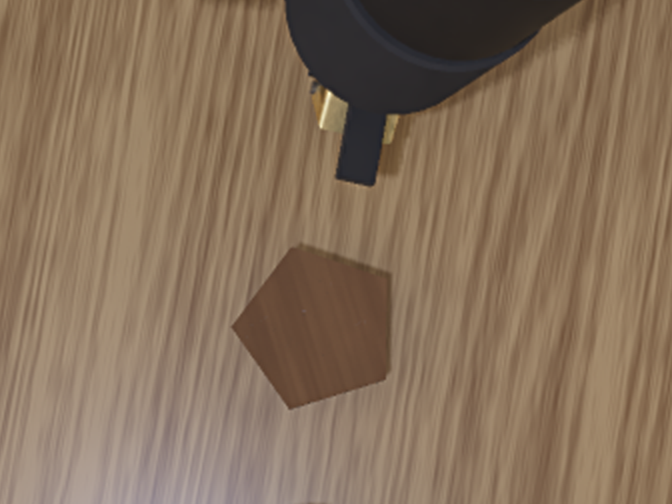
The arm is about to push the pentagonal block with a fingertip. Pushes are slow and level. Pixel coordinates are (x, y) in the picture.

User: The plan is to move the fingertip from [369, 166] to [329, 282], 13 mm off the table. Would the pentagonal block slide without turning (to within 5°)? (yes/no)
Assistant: yes
